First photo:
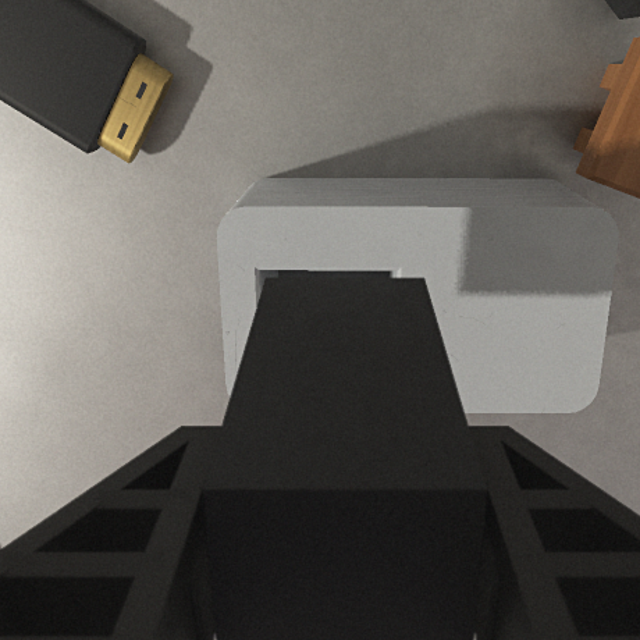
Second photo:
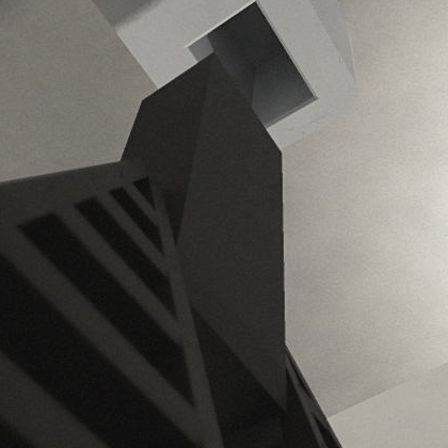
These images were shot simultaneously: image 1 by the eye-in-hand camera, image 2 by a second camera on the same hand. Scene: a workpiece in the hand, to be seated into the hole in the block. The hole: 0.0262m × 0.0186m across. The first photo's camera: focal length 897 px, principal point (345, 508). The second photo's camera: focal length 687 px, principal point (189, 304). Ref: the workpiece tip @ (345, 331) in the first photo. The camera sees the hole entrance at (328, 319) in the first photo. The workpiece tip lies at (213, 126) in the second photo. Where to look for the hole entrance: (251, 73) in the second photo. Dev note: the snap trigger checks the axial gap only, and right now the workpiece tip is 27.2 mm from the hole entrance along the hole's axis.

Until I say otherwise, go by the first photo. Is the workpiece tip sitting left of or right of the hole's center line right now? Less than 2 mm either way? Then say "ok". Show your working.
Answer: Tip at (345, 331), hole at (328, 319)
Gap along the axis ≈ 27.2 mm
Pushed straight in, it lands at (346, 292)
Its miss has a component of 18.7 px right
Scale that way ≈ 5.2 px/mm
Offset = 18.7 / 5.2 = 3.6 mm
So: Right

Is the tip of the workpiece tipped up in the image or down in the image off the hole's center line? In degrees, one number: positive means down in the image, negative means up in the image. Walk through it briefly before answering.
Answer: Tip at (345, 331)
50 mm back along its center line: (345, 467)
If it were straight, that would be at (339, 451)
The difference has a component of 16.2 px down in the image
At about 8.02 px/mm, that's 16.2 / 8.02 = 2.0 mm
Its tail end leans asin(2.0 / 50) = 2° that way, so its tip points up in the image
So: -2

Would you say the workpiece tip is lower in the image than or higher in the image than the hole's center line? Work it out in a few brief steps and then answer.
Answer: Tip at (345, 331), hole at (328, 319)
Gap along the axis ≈ 27.2 mm
Pushed straight in, it lands at (346, 292)
Its miss has a component of 27.5 px up in the image
Scale that way ≈ 5.17 px/mm
Offset = 27.5 / 5.17 = 5.3 mm
So: Higher

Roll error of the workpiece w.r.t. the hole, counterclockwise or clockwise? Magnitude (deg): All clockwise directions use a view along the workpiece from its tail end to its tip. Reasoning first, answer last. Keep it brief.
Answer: Across its tip, its midline runs from (267, 331) to (422, 331)
Matched to the hole, that would run from (267, 331) to (422, 331)
So it's rolled about 0°
So: 0 degrees

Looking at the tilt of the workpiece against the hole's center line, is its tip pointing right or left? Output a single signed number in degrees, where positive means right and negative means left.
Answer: -1
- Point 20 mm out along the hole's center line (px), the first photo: (324, 349)
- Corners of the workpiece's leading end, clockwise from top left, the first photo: (265, 277), (424, 277), (419, 382), (270, 382)
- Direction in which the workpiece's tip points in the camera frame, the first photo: [0.00, -0.49, 0.87]
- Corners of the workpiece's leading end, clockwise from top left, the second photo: (142, 100), (214, 51), (282, 152), (212, 192)
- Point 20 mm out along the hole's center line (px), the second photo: (246, 111)
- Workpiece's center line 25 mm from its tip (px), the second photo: (203, 188)
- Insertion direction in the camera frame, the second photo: [0.12, -0.66, 0.74]
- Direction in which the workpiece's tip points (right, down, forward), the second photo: [0.09, -0.63, 0.77]
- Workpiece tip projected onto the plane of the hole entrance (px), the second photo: (224, 72)

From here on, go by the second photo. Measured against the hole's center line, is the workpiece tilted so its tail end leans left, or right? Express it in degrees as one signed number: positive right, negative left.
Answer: 1
